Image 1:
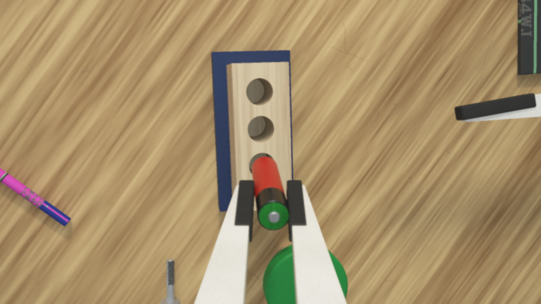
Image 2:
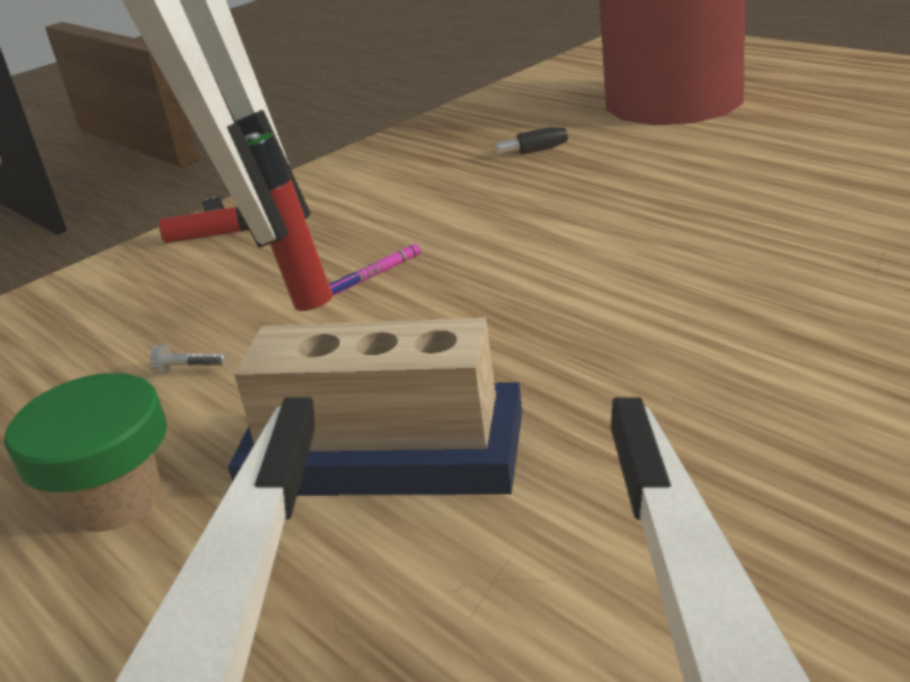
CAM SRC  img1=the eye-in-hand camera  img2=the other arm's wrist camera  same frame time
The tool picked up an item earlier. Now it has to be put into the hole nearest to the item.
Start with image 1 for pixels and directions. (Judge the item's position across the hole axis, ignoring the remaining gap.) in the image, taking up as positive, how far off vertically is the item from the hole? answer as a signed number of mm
+1.0 mm
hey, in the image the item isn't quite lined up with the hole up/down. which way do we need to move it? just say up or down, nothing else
down
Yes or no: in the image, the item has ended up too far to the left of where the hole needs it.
Yes
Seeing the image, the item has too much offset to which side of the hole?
The left
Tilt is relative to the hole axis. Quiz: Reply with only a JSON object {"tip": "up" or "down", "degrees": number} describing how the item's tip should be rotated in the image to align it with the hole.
{"tip": "down", "degrees": 10}
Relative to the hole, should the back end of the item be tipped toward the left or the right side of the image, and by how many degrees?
Toward the right side, 5 degrees
